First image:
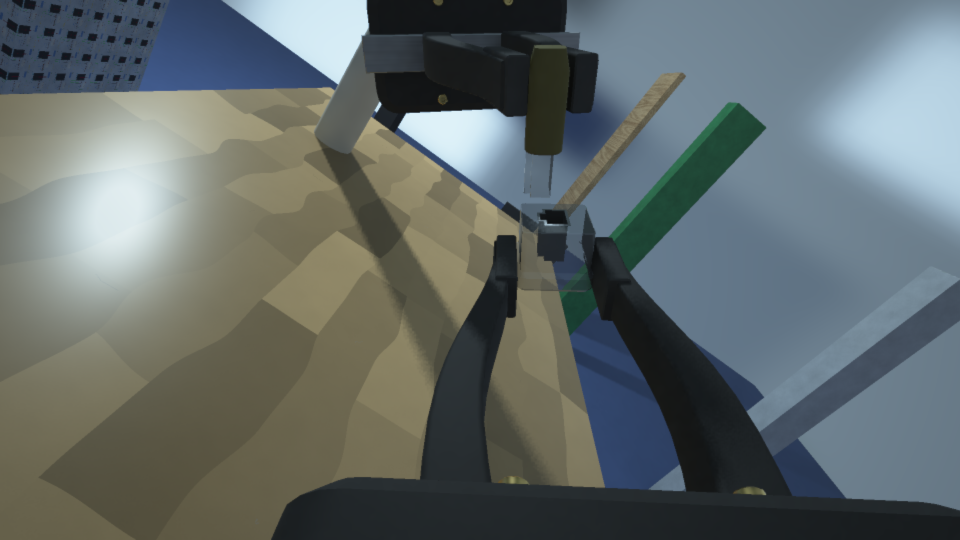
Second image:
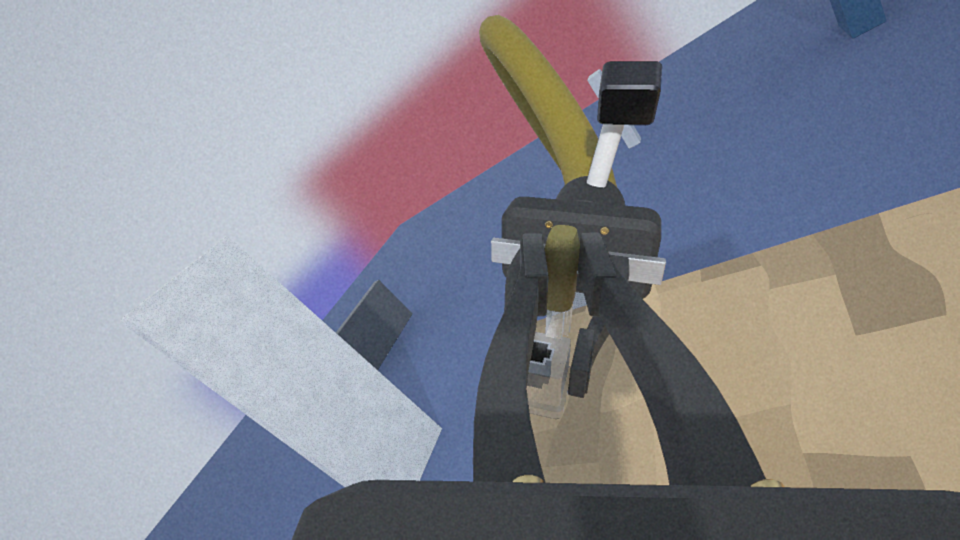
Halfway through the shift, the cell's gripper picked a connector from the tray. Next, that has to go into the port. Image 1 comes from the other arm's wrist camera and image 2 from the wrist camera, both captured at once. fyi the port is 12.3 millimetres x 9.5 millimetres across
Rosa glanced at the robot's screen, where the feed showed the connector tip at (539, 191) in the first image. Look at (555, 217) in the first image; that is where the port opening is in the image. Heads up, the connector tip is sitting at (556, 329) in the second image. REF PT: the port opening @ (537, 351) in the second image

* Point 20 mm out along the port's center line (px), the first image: (561, 163)
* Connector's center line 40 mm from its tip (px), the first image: (548, 64)
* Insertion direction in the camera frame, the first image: [0.00, 0.85, 0.52]
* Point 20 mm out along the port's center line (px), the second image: (538, 314)
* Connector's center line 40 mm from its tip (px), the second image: (561, 244)
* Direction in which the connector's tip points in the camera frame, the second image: [0.04, 0.85, 0.53]
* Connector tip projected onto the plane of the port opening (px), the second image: (555, 349)
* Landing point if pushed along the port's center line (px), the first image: (537, 220)

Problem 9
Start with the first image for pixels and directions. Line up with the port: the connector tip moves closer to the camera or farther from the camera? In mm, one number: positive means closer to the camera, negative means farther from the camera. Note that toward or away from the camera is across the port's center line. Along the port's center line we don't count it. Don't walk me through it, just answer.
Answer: -4

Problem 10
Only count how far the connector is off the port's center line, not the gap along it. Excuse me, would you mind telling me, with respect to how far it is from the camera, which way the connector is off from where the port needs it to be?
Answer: Too near the camera

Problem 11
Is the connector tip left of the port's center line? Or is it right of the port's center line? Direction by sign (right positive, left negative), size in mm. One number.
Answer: -7

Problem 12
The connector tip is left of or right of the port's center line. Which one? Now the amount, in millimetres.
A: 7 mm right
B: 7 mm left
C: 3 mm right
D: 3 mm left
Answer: B
